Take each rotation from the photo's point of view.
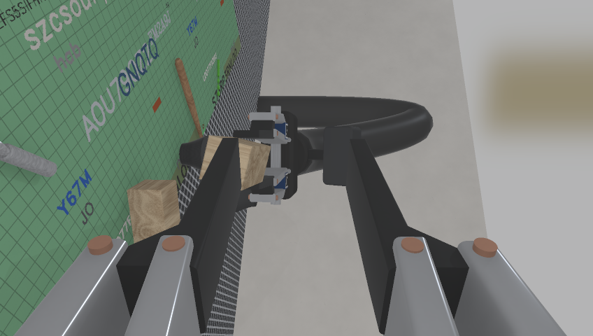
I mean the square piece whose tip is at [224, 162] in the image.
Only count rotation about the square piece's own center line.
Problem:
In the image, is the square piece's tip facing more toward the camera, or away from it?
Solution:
Toward
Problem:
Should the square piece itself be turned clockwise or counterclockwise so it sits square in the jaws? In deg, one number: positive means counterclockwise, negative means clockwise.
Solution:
14
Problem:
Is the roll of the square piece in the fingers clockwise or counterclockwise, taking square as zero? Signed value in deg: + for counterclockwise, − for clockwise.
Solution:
-14
